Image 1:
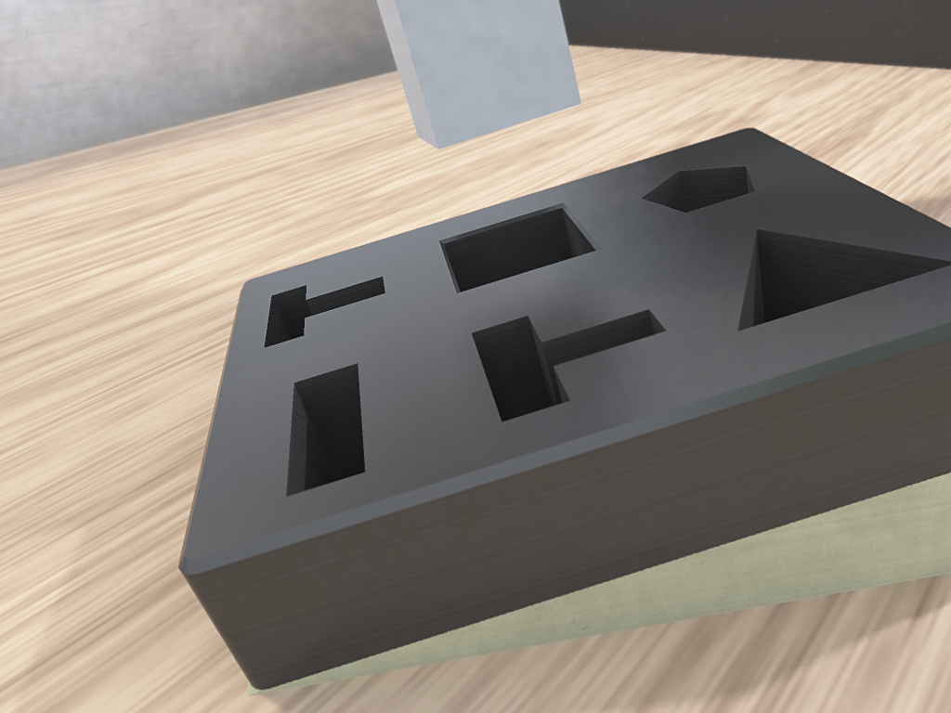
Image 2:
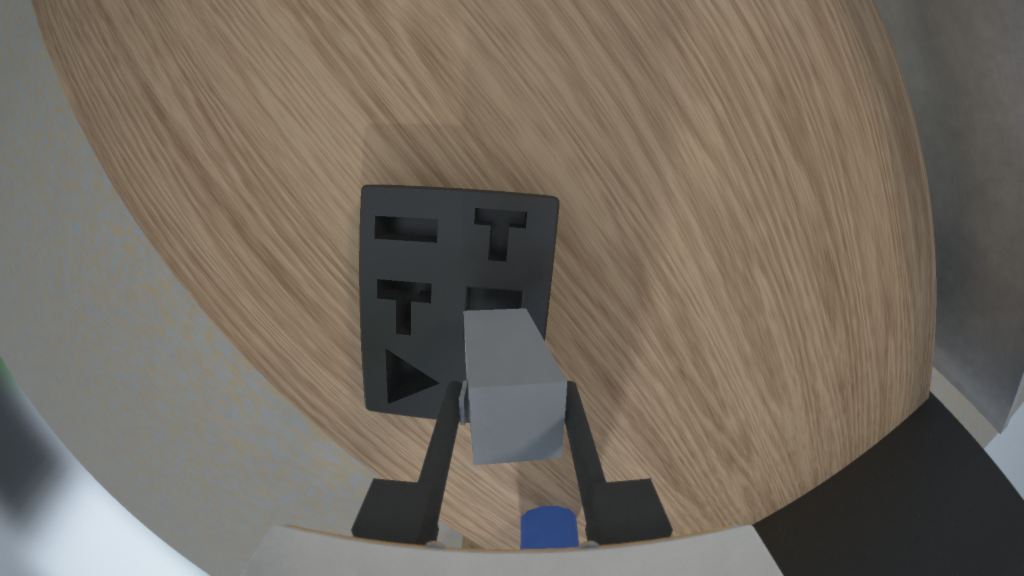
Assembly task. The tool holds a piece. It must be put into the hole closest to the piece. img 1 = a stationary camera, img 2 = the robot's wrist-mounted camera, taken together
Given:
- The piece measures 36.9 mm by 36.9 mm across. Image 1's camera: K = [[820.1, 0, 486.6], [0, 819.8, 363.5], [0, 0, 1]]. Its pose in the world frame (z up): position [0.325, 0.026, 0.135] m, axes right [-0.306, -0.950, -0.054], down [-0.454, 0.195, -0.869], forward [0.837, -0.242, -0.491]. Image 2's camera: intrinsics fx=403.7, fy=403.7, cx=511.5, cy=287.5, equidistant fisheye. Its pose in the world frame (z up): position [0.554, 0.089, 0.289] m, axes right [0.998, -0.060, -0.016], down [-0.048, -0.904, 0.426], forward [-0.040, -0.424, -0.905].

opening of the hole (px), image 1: (514, 244)
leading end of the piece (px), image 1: (494, 121)
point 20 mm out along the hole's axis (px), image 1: (497, 177)
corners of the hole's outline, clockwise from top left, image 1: (442, 240), (561, 204), (596, 248), (460, 290)
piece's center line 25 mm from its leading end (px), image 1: (467, 22)
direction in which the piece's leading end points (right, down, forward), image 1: [0.27, 0.88, 0.39]
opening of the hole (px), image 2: (492, 316)
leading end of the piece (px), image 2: (495, 338)
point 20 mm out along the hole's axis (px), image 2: (491, 326)
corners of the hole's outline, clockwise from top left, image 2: (467, 287), (522, 292), (517, 343), (464, 339)
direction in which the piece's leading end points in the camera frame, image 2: [-0.13, -0.25, 0.96]
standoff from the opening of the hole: 33.6 mm
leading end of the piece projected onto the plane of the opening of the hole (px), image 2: (497, 321)
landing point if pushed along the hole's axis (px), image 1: (522, 237)
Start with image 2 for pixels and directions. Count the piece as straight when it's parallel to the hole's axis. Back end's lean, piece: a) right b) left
a
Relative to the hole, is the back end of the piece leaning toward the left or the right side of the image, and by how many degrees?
Toward the right side, 7.7 degrees
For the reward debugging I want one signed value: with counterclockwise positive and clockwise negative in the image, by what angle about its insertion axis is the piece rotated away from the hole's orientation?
4.8°
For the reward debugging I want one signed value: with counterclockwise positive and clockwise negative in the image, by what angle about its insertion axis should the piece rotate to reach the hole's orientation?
-4.8°
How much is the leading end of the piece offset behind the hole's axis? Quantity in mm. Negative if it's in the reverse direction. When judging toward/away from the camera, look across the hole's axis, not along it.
2.9
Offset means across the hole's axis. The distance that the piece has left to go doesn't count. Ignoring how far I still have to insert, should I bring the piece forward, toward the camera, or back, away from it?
I should bring it forward.
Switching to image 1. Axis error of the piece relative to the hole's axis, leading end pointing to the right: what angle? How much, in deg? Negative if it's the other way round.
1.0
